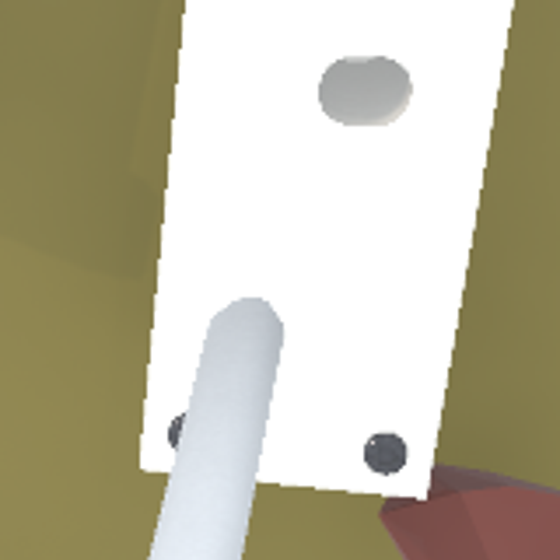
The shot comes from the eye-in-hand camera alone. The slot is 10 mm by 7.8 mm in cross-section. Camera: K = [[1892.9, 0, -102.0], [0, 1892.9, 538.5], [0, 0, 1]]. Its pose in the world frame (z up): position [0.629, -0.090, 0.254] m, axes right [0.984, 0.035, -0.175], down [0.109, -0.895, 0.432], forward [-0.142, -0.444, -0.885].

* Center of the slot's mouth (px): (364, 91)
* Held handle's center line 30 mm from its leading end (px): (213, 478)
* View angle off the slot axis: 13 degrees
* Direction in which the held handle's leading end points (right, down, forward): [0.26, -0.64, 0.72]

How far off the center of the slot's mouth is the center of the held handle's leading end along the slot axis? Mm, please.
Unclear when looking along the axis: about 2 to 24 mm. A look from the side would help.

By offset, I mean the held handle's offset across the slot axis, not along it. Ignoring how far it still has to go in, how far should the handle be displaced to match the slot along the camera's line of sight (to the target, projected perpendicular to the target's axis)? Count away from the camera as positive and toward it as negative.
-22.1 mm

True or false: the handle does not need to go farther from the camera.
True

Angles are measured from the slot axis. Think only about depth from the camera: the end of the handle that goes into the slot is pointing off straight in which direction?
Toward the camera

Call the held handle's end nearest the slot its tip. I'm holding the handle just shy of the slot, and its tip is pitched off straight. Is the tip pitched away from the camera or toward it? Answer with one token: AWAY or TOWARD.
TOWARD

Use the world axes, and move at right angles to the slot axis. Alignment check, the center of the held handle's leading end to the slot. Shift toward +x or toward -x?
+x

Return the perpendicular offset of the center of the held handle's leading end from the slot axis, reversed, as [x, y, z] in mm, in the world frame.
[9.4, 24.2, 0.0]

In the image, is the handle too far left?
Yes

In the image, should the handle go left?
No

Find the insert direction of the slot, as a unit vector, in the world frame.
[0.00, 0.00, -1.00]

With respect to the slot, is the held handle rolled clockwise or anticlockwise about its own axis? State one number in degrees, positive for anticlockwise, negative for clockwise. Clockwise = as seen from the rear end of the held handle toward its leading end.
+14

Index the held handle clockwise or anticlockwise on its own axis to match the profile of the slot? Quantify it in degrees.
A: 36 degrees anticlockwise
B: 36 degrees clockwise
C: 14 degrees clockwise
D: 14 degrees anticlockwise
C

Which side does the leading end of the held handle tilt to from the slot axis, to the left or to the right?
Right

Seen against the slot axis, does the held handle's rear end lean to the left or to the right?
Left
